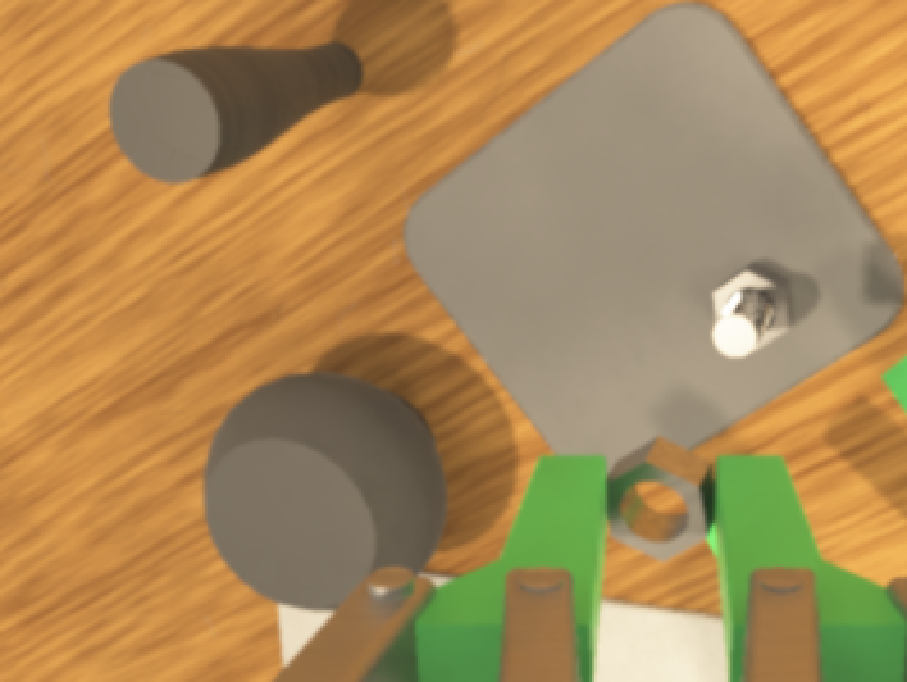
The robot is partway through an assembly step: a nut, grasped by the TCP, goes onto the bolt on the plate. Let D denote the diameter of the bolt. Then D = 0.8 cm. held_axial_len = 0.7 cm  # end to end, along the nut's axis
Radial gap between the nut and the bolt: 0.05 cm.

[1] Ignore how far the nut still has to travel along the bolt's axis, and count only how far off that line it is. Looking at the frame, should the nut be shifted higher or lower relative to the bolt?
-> Higher
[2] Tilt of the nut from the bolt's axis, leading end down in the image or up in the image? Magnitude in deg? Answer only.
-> up, 6°
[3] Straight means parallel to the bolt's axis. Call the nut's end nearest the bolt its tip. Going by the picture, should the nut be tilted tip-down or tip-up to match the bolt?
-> tip-down
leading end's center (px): [668, 485]
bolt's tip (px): [734, 336]
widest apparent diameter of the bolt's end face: 46 px
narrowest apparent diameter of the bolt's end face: 42 px
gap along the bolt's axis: 57.5 mm
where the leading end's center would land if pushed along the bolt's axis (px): [752, 343]
